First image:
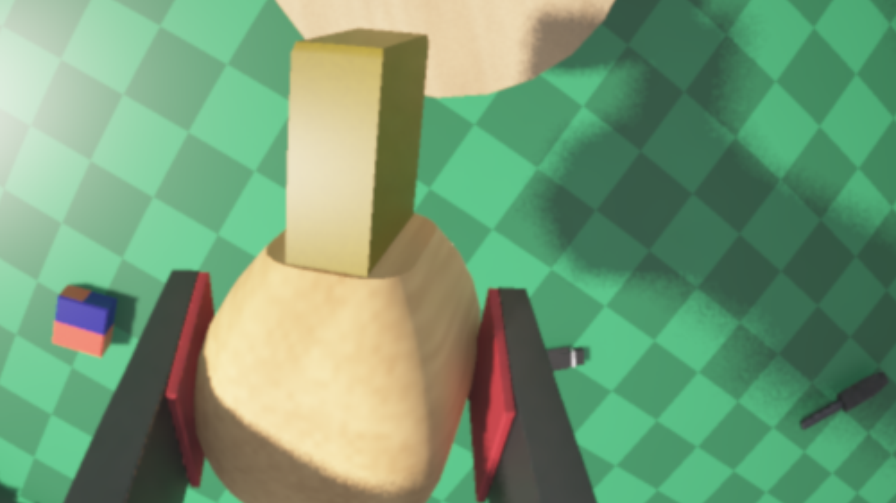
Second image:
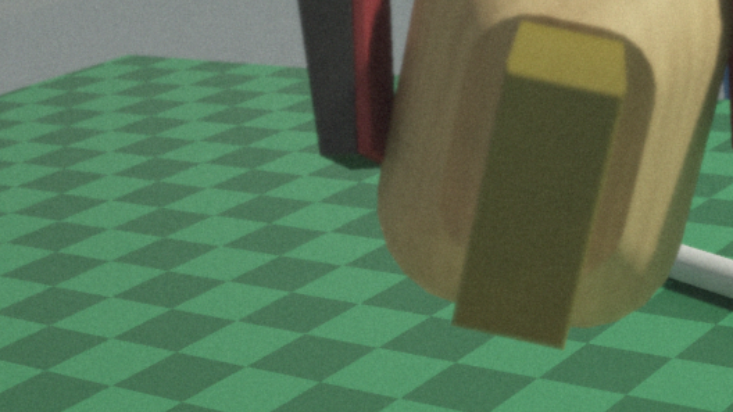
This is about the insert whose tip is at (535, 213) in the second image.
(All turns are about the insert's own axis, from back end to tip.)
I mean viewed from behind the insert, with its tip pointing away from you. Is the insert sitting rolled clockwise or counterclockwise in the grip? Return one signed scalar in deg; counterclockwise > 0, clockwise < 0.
16
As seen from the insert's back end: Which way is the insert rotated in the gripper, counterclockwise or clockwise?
Counterclockwise
